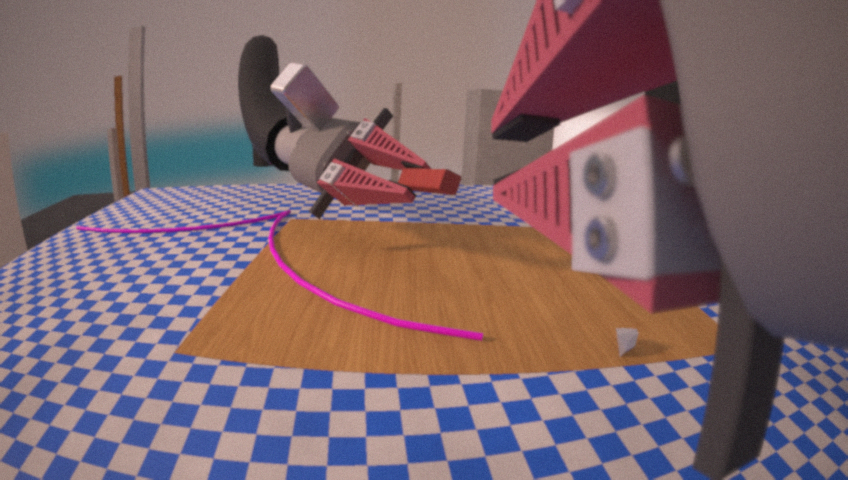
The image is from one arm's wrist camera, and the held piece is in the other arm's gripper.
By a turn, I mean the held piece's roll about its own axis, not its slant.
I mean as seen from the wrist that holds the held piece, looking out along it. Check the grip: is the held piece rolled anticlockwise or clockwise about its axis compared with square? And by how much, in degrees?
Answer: Clockwise, 16 degrees

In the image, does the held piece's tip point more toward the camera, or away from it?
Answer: Toward

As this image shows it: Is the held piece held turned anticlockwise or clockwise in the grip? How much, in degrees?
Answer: Anticlockwise, 16 degrees
